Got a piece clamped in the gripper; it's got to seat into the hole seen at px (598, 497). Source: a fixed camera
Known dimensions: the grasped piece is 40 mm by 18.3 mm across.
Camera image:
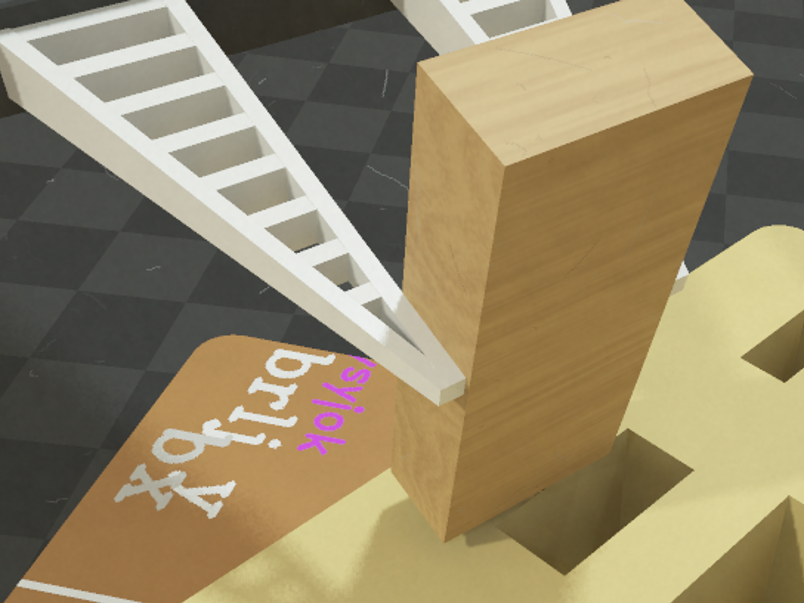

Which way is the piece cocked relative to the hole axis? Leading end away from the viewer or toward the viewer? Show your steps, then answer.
If it were straight, the piece would be seen about 46° from end-on
It's seen about 32° from end-on
Its rear end leans 46 - 32 = 14° toward the viewer, so its leading end points away from the viewer
=> Away

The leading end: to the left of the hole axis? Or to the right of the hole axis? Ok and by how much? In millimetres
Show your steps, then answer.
Leading end at [503, 462], hole at [598, 497]
Gap along the axis ≈ 7.0 mm
Pushed straight in, it lands at [504, 486]
Its miss has a component of 94.2 px to the left
Scale that way ≈ 4.94 px/mm
Offset = 94.2 / 4.94 = 19.1 mm
=> 19.1 mm left

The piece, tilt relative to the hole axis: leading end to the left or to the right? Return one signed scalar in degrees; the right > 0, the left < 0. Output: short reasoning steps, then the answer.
Leading end at [503, 462]
50 mm back along its center line: [540, 301]
If it were straight, that would be at [498, 245]
The difference has a component of 44.4 px to the right
At about 6.17 px/mm, that's 44.4 / 6.17 = 7.2 mm
Its rear end leans asin(7.2 / 50) = 8° that way, so its leading end points to the left
=> -8

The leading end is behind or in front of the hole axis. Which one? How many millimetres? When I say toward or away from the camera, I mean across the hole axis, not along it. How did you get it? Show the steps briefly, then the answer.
Leading end at [503, 462], hole at [598, 497]
Gap along the axis ≈ 7.0 mm
Pushed straight in, it lands at [504, 486]
Its miss has a component of 8.2 px away from the viewer
Scale that way ≈ 3.51 px/mm
Offset = 8.2 / 3.51 = 2.3 mm
=> 2.3 mm behind

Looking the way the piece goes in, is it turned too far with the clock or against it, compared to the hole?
With it

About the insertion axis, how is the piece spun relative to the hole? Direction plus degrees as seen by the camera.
CW 10°
